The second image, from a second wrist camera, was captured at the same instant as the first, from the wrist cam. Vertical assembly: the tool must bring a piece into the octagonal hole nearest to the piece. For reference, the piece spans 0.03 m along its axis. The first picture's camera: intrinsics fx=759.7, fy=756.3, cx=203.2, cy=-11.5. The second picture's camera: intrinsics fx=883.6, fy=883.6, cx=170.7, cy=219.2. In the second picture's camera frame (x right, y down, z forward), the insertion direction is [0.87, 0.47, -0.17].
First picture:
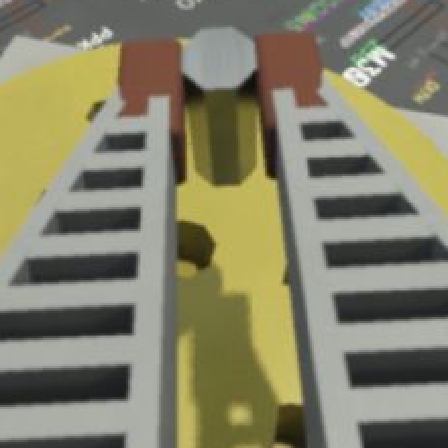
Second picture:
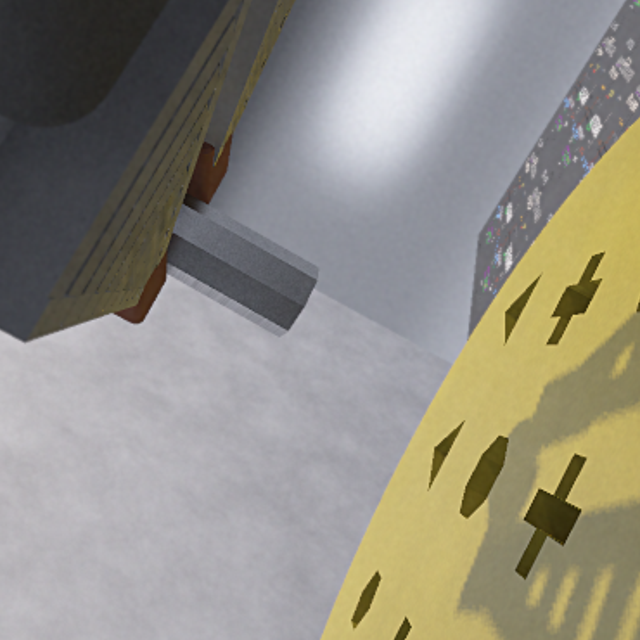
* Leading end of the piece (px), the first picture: (225, 157)
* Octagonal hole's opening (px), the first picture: (184, 247)
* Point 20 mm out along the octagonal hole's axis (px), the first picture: (181, 190)
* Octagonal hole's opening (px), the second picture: (483, 476)
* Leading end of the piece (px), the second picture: (299, 302)
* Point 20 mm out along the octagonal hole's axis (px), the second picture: (358, 406)
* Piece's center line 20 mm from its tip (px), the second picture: (183, 237)
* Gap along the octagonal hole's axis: 34.9 mm
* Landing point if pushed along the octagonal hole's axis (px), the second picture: (515, 420)
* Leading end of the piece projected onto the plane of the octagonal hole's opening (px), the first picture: (224, 263)
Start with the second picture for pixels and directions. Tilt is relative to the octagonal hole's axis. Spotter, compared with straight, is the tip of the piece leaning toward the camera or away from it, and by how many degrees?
Away from the camera, 10°
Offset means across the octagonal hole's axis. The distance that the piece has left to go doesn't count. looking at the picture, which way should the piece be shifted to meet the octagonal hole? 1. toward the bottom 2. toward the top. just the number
1
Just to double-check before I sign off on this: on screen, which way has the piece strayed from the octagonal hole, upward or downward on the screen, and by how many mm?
Upward, 9.2 mm
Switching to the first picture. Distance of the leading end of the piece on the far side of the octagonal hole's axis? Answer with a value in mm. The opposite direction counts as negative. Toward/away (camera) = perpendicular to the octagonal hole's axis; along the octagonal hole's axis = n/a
-4.0
